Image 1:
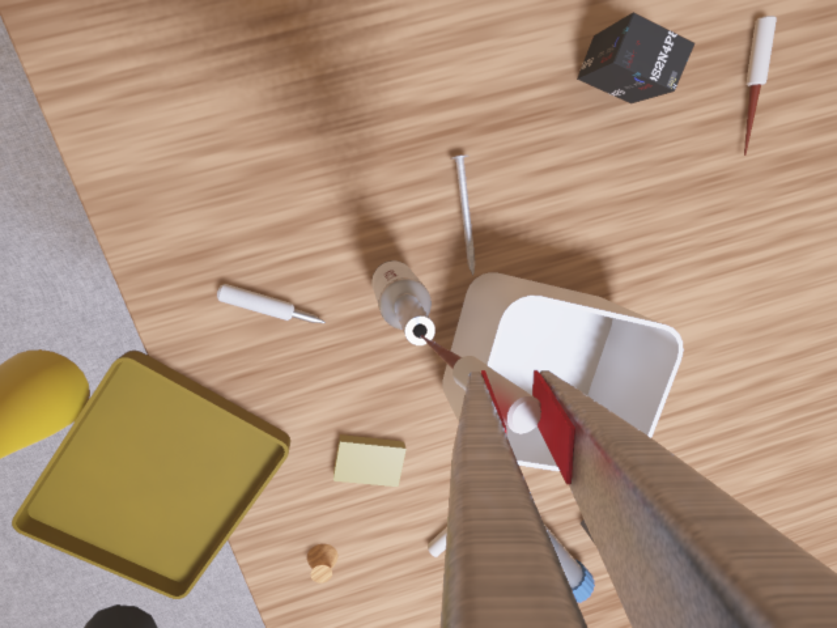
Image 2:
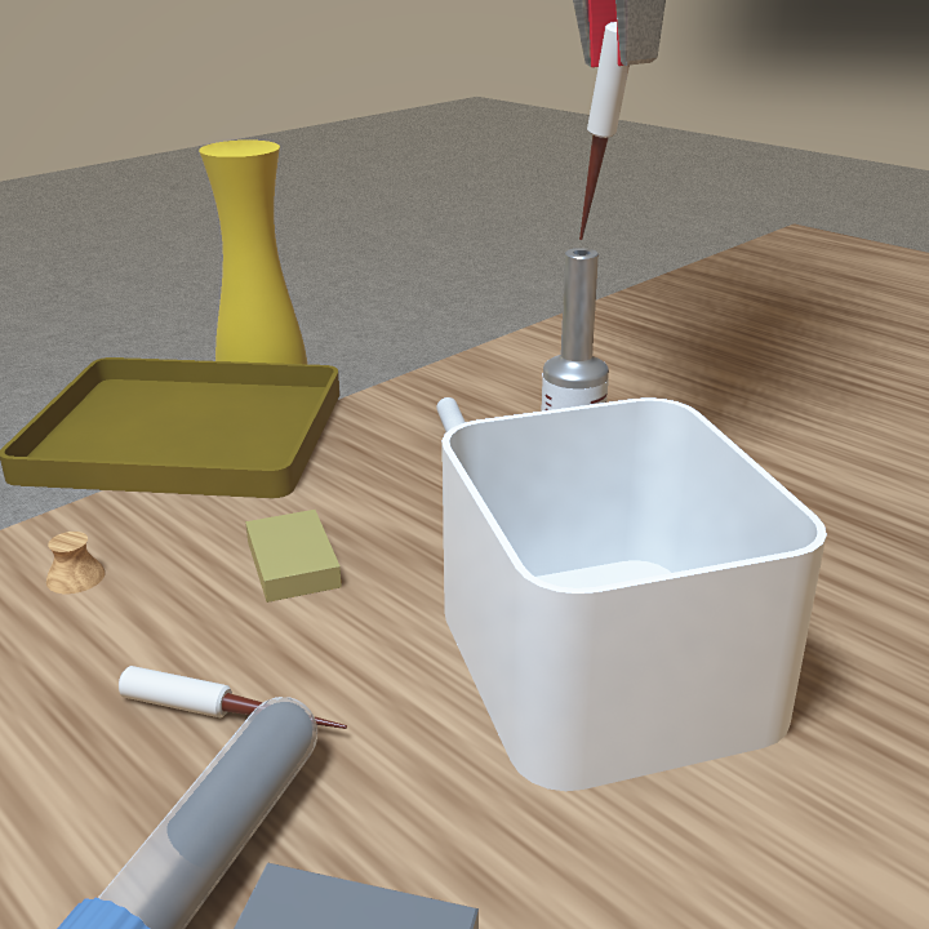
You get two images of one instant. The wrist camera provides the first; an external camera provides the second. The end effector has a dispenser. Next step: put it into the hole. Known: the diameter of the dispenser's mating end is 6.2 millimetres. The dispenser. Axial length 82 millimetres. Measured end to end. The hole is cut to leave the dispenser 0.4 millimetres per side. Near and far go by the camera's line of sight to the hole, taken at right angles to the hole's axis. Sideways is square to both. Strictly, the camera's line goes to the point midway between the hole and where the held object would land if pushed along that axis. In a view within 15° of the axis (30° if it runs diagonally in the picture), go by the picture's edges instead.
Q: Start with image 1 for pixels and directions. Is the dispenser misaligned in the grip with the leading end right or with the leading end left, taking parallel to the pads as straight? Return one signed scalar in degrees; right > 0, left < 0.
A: -20
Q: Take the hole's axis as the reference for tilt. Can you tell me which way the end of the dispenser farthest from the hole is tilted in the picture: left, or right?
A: Right
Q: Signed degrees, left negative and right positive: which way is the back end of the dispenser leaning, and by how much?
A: +10°
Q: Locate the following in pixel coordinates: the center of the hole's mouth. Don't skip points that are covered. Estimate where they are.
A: [420, 330]
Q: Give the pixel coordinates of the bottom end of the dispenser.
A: [422, 336]
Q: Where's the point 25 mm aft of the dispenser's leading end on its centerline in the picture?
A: [445, 354]
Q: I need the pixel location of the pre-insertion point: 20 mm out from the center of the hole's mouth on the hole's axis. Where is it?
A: [427, 344]
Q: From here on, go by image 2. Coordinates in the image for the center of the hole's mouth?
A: [581, 252]
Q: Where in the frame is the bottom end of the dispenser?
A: [580, 239]
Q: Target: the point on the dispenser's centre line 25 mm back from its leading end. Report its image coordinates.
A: [592, 180]
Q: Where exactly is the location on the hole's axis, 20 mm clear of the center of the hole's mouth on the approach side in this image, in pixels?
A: [584, 203]
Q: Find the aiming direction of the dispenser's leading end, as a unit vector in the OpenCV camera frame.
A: [-0.10, 0.78, 0.61]
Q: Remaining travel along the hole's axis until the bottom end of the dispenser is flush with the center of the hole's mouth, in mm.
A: 5.6 mm
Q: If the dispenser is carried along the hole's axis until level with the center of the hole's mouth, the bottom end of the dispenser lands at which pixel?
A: [580, 253]
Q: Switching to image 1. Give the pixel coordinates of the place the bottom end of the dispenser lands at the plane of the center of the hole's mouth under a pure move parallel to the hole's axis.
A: [420, 332]
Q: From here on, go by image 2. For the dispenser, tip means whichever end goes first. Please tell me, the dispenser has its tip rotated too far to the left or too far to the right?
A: Too far to the left.
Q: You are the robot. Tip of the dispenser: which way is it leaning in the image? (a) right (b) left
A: b
